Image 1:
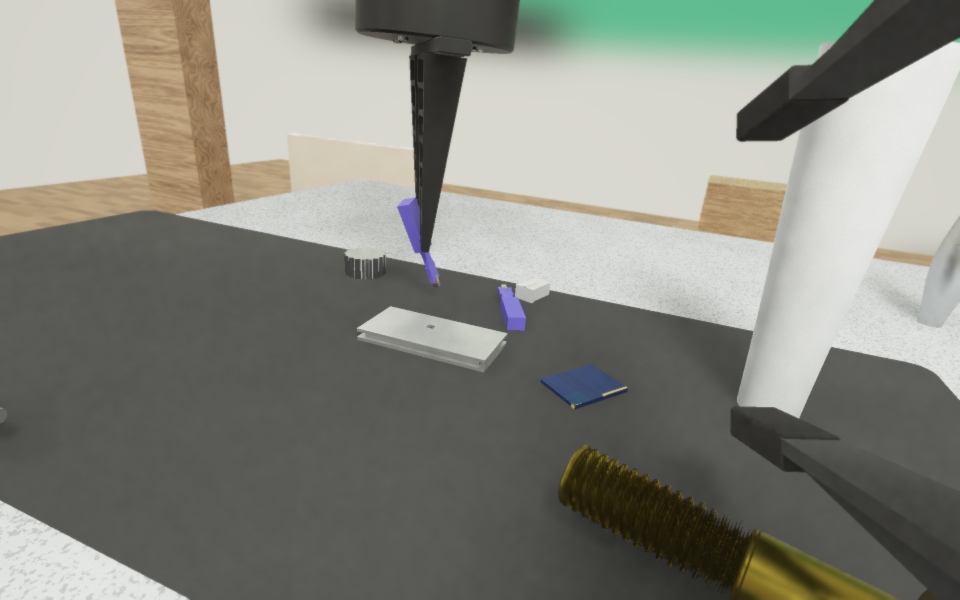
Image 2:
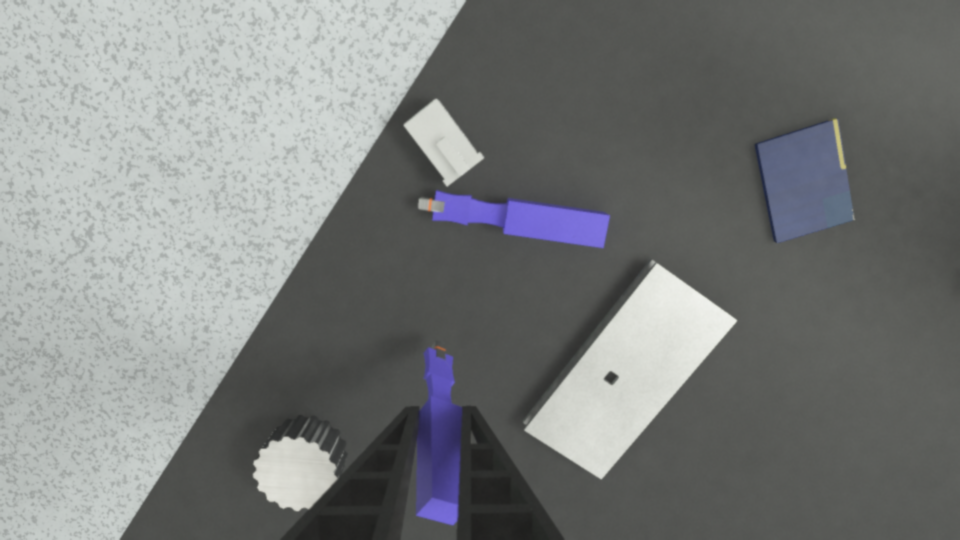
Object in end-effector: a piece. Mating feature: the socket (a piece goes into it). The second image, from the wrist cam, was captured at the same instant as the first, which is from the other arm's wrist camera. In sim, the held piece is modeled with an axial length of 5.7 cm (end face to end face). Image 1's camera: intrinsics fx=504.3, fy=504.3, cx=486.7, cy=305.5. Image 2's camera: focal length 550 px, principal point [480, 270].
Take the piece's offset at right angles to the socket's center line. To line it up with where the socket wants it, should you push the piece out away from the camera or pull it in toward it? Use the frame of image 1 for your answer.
Pull in

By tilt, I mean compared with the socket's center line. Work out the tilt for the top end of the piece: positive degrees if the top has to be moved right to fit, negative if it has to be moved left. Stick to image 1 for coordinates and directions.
+20°

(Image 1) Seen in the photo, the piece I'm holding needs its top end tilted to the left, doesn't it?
No

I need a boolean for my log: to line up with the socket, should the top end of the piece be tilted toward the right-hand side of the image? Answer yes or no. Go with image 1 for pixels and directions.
yes

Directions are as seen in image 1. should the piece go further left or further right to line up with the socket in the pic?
further left

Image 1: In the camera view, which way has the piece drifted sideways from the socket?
To the right

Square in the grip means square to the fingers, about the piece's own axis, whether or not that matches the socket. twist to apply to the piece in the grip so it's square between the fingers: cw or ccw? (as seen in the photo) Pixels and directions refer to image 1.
ccw

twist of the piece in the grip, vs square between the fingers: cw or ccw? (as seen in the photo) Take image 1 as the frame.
cw

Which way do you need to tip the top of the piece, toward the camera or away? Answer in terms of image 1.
away
